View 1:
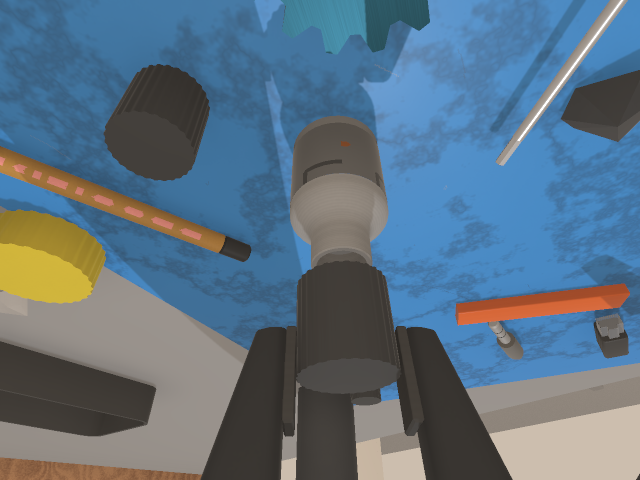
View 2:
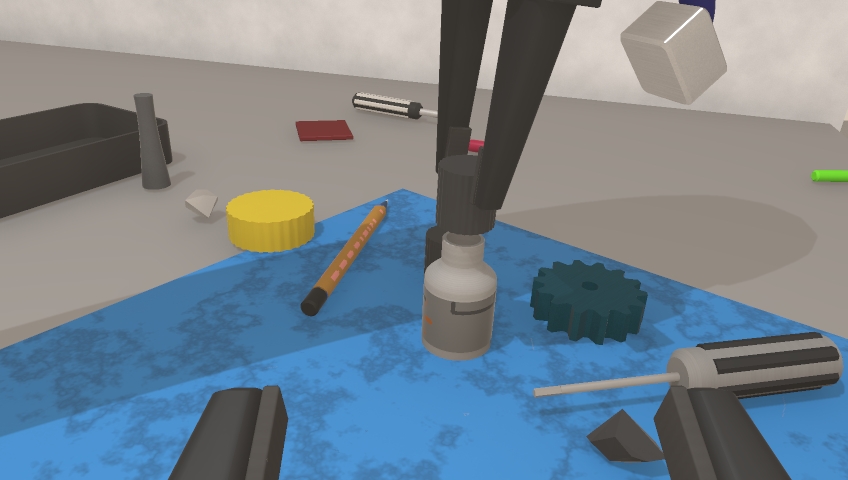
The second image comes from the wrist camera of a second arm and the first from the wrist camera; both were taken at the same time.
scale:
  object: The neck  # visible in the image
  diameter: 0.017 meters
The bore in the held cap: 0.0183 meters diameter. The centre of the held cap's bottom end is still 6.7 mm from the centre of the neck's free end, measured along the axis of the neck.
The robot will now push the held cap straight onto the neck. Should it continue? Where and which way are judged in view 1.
Yes. It's lined up and straight, so slide it straight on.
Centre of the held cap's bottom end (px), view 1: [341, 286]
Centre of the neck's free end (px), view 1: [341, 265]
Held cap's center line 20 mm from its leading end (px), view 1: [347, 360]
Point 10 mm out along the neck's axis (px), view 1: [343, 297]
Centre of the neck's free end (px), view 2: [463, 237]
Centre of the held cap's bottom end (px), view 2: [465, 222]
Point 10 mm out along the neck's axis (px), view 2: [465, 214]
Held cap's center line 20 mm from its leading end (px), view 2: [469, 174]
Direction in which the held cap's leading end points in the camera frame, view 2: [-0.05, 0.89, 0.45]
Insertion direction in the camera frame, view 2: [-0.04, 0.90, 0.44]
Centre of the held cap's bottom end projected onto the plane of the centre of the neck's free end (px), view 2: [463, 237]
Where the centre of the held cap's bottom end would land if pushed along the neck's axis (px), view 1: [340, 265]
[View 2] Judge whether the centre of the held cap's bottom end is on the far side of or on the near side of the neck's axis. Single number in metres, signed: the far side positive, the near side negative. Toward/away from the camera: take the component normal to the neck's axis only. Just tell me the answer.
0.000
